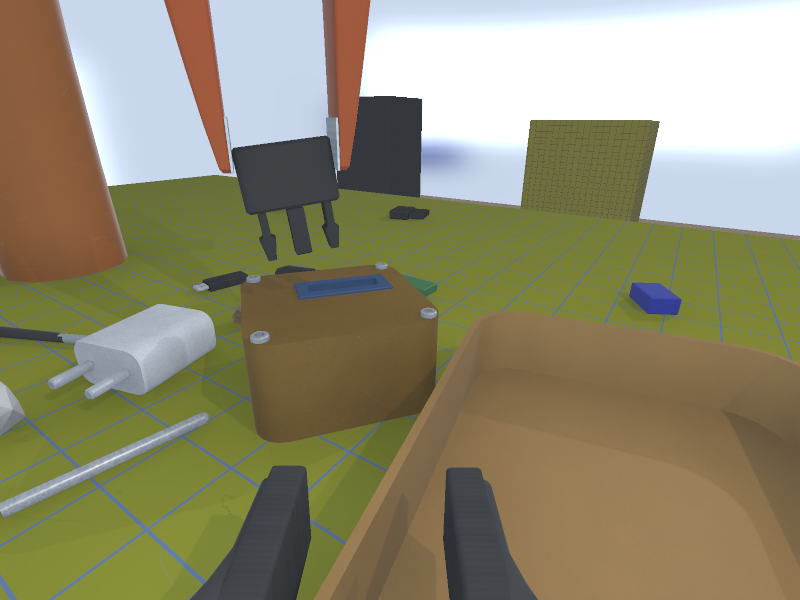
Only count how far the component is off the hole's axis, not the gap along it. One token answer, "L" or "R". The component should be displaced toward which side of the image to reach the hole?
R
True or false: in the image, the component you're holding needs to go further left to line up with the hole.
False
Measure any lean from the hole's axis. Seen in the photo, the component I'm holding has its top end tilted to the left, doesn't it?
Yes
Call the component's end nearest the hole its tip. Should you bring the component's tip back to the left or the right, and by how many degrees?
The left, 7°
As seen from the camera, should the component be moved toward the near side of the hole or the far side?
far
